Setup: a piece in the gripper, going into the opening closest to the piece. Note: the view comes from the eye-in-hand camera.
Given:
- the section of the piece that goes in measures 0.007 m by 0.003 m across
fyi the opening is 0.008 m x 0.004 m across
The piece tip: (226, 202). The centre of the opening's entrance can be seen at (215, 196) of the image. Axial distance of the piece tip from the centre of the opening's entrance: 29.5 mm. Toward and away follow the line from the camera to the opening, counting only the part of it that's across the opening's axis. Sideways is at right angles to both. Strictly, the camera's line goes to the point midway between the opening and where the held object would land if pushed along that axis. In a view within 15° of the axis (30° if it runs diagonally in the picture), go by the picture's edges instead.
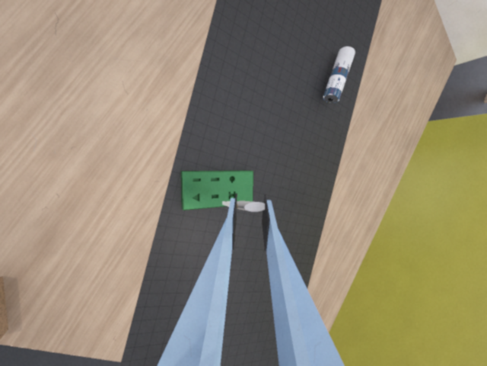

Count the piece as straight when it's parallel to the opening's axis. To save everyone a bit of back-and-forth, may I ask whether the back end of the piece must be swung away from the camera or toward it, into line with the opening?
Away
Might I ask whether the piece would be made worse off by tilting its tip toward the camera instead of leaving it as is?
No
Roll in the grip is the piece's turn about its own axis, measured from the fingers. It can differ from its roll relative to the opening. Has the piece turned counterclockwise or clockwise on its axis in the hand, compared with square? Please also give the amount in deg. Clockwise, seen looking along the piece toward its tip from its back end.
Unclear from this view: somewhere between 0 deg and 38 deg counterclockwise. I'd look again from closer, or from another side.
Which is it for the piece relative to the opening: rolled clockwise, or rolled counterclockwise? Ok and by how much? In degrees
Can't tell exactly from this view: probably between 22 deg clockwise and 16 deg counterclockwise. A closer look or another angle would help.
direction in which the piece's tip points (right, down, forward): [-0.35, 0.06, 0.94]
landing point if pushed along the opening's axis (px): (216, 197)
